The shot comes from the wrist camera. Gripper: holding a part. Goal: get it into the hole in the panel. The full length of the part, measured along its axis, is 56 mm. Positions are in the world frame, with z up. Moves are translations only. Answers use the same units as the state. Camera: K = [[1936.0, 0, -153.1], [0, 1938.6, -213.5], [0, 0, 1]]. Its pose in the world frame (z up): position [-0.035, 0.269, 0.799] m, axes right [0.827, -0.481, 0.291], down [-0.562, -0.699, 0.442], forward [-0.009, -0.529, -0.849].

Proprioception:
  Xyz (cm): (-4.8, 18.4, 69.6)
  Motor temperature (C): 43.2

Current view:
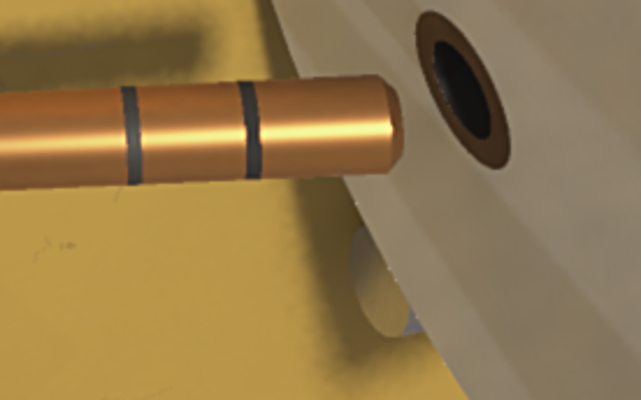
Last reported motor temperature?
43.2 C
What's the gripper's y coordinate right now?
18.4 cm
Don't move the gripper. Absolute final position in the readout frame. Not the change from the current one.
(-4.8, 18.4, 69.6)
